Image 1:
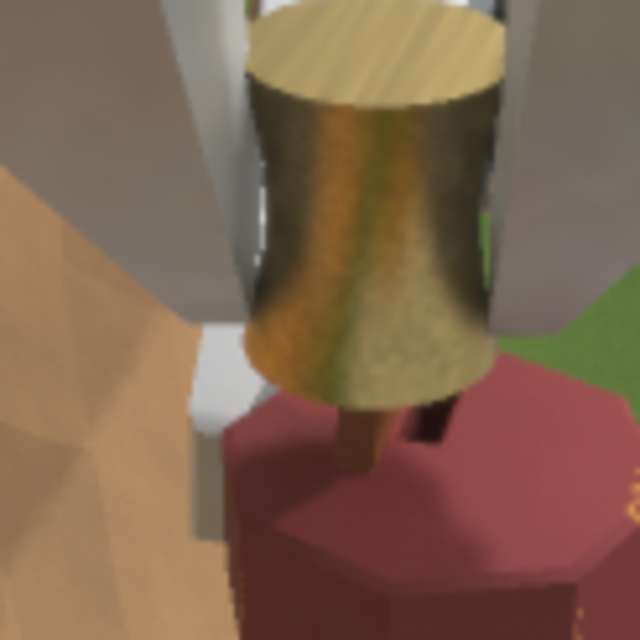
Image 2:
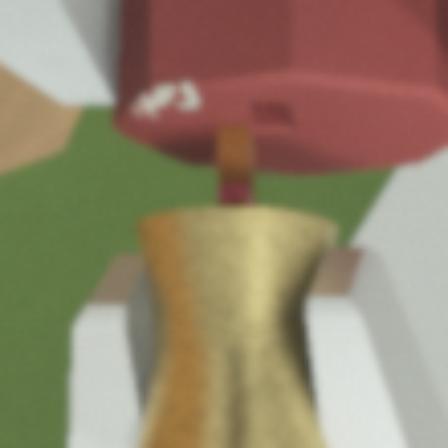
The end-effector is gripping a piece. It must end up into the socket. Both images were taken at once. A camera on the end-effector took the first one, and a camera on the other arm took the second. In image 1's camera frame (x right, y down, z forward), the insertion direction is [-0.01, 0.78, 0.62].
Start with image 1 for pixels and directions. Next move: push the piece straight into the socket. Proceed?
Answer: Not yet. Shift the piece 5.5 mm right and 6.0 mm away from the camera. Then guide it straight in.
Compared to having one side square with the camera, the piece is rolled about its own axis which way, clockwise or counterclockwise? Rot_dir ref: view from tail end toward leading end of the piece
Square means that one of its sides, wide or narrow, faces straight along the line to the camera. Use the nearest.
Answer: clockwise
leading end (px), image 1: (368, 441)
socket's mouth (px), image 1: (429, 409)
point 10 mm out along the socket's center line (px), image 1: (433, 314)
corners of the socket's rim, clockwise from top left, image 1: (420, 377), (461, 383), (438, 442), (395, 436)
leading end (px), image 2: (236, 136)
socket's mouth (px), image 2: (270, 117)
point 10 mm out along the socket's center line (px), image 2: (270, 209)
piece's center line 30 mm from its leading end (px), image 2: (235, 404)
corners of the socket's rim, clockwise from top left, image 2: (249, 104), (287, 103), (291, 130), (255, 131)
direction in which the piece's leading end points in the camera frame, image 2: [0.00, -0.99, 0.15]
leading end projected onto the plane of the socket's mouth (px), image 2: (237, 135)
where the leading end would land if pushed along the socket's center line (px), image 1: (368, 443)
